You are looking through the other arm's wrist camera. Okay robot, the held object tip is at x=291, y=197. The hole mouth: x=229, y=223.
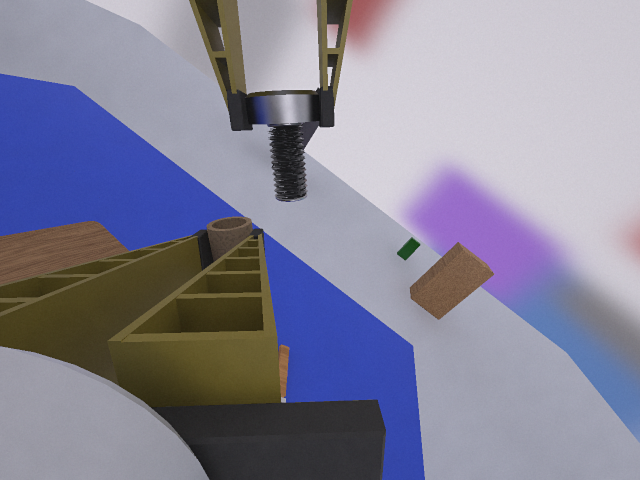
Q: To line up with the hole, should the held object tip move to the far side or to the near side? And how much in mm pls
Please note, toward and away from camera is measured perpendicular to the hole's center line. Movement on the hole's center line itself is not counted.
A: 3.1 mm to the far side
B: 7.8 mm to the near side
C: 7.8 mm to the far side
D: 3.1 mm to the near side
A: C

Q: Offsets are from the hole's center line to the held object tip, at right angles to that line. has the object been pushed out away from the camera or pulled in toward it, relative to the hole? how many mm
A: pulled in toward the camera, 7.8 mm

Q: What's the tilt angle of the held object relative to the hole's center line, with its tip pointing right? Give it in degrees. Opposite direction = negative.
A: +1

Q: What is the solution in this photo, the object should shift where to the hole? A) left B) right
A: A

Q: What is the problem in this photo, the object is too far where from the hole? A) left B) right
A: B

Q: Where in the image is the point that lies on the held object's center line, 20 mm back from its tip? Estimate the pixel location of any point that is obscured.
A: x=287, y=154

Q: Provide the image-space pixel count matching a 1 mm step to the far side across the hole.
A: 0.6

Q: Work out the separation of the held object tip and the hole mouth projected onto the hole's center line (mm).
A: 12.1

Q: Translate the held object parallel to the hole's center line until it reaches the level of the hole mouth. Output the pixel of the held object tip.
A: x=293, y=221
